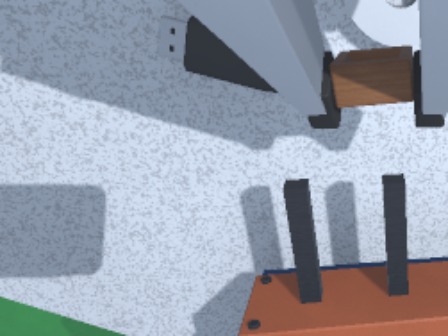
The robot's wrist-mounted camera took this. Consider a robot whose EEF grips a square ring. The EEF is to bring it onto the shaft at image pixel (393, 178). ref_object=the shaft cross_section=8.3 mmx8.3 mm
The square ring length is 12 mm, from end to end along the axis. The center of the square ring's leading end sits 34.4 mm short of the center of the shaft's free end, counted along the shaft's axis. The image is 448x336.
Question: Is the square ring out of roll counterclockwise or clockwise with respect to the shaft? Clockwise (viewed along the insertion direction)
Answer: Clockwise
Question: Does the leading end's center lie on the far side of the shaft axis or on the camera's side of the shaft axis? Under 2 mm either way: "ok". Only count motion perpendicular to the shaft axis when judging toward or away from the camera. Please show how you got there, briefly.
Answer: Leading end at [378, 95], shaft at [393, 178]
Gap along the axis ≈ 34.4 mm
Pushed straight on, it lands at [383, 193]
Its miss has a component of 14.8 px towards the camera
Scale that way ≈ 1.15 px/mm
Offset = 14.8 / 1.15 = 12.9 mm
=> Camera's side
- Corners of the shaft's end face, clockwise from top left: [381, 174], [403, 173], [405, 182], [382, 183]
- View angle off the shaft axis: 66°
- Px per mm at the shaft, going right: 2.7
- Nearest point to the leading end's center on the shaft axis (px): [389, 85]
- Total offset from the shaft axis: 13.4 mm
